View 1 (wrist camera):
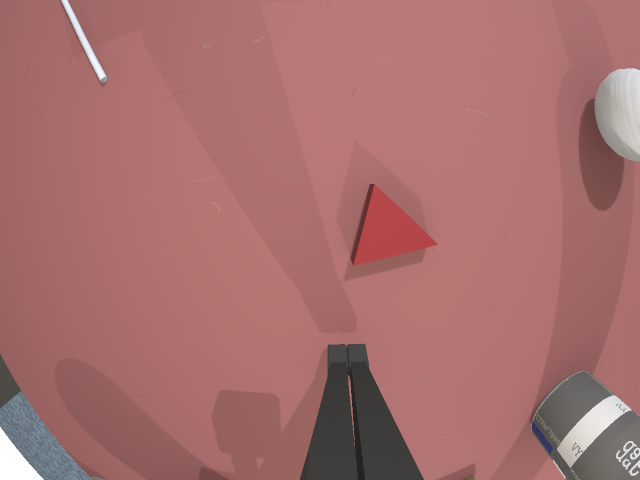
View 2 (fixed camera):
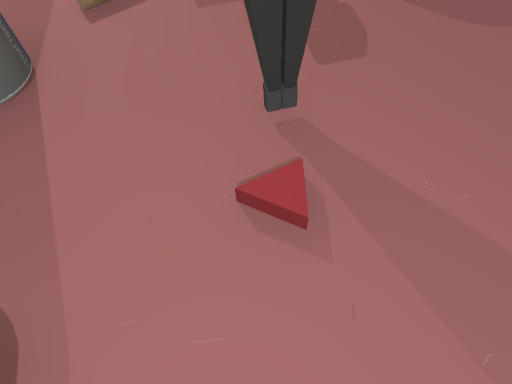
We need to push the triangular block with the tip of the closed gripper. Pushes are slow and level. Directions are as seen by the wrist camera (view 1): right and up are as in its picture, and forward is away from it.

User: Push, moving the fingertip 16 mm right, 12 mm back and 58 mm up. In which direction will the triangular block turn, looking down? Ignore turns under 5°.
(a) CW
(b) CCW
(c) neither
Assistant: a
